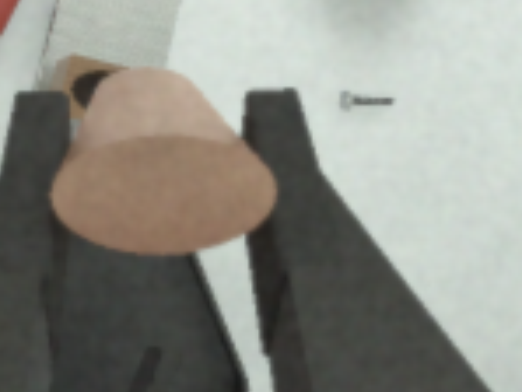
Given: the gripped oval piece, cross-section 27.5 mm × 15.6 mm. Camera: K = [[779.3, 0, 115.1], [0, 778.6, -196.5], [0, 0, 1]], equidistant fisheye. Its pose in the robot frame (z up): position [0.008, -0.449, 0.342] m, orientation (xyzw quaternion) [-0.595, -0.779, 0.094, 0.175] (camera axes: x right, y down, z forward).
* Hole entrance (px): (111, 95)
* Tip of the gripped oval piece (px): (146, 95)
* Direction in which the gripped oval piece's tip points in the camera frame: [0.02, 0.26, 0.97]
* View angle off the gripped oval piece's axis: 6°
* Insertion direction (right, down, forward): [-0.16, 0.35, 0.92]

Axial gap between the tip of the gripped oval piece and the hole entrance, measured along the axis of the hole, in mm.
Can't tell exactly from nearly end-on: probably 42 to 71 mm. A side view would help.
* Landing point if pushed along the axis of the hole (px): (110, 94)
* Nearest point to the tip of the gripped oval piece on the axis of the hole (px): (147, 96)
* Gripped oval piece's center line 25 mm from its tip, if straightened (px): (167, 96)

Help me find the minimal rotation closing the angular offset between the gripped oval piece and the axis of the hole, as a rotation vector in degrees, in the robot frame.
[-9, -8, 0]

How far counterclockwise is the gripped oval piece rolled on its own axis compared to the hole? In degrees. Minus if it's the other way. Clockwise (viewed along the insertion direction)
14

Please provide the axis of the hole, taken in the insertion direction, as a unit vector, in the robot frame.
[0.00, 0.00, -1.00]

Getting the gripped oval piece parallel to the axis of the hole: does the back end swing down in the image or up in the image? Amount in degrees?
6° up

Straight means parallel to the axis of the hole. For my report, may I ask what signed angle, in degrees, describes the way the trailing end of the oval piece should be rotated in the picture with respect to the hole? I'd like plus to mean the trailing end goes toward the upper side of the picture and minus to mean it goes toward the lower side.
+6°

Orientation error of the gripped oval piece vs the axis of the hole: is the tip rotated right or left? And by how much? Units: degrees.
10° right

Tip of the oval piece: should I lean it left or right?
Left.

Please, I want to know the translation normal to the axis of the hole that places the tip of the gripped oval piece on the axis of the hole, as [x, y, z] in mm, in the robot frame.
[0.2, 0.2, 0.0]
